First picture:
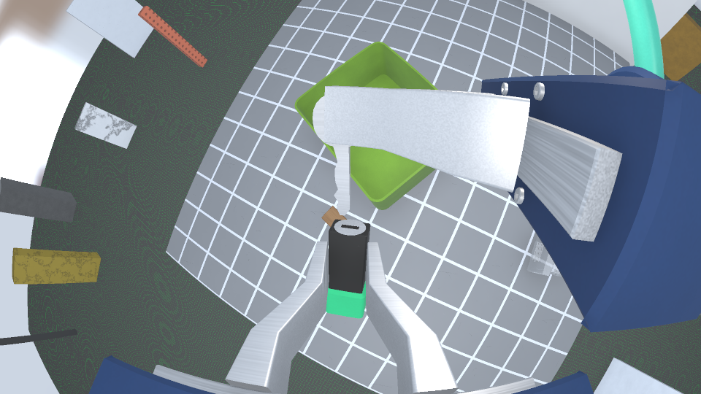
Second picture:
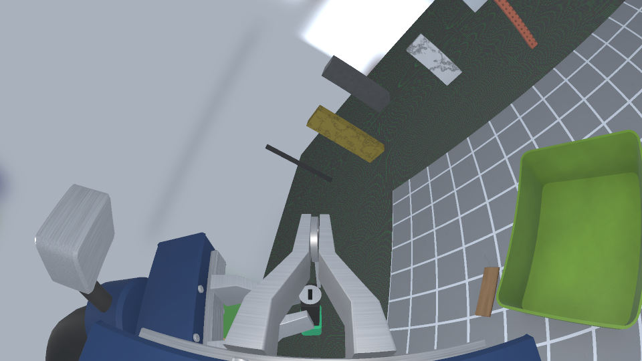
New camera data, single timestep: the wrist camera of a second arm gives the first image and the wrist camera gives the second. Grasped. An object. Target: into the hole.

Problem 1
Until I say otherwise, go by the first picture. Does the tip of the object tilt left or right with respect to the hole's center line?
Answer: right

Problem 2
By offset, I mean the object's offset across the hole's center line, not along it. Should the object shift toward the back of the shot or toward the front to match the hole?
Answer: Toward the front

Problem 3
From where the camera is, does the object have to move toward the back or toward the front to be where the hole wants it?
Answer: front

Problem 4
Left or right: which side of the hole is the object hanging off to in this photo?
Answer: left

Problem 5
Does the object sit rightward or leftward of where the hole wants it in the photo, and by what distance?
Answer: Leftward, 3 mm
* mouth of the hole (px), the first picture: [350, 227]
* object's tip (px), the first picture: [342, 214]
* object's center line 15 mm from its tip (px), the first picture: [341, 179]
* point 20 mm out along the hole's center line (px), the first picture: [352, 178]
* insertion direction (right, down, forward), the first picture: [-0.03, 0.91, 0.41]
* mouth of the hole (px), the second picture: [310, 294]
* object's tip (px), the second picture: [319, 285]
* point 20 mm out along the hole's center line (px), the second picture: [309, 275]
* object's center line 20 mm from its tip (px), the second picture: [317, 263]
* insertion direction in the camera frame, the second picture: [0.00, 0.81, 0.59]
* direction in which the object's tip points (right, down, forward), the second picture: [0.05, 0.83, 0.55]
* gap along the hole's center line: 2 mm
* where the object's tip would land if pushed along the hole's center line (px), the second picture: [319, 288]
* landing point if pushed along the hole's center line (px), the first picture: [342, 219]
